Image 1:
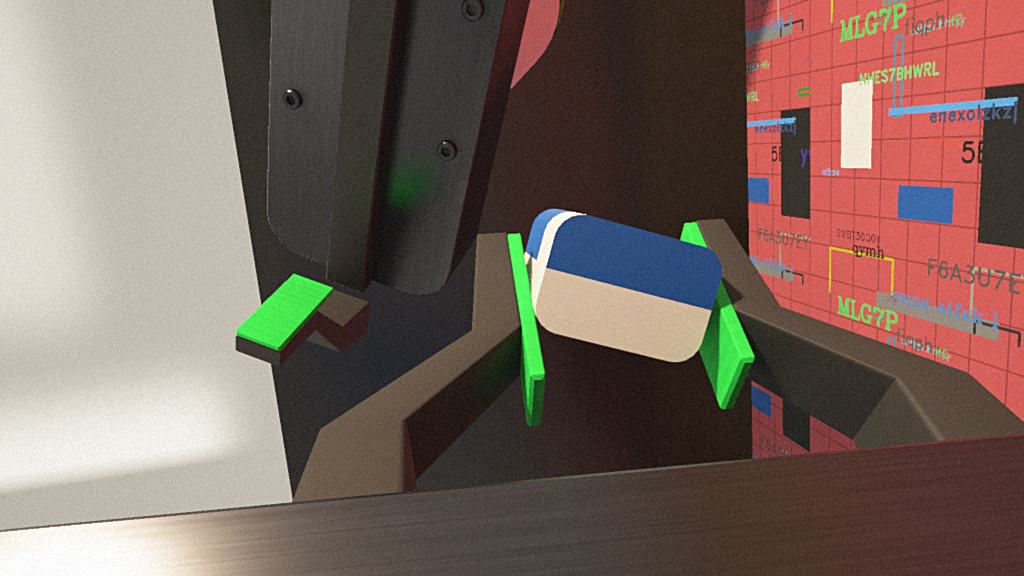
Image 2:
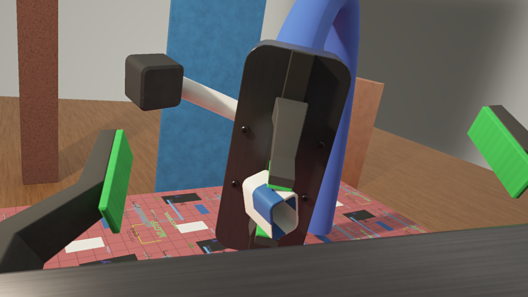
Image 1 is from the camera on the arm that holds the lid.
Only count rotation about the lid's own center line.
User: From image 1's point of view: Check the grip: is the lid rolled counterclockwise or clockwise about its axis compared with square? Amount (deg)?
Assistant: clockwise, 18°

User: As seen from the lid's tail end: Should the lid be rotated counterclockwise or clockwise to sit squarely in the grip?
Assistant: counterclockwise
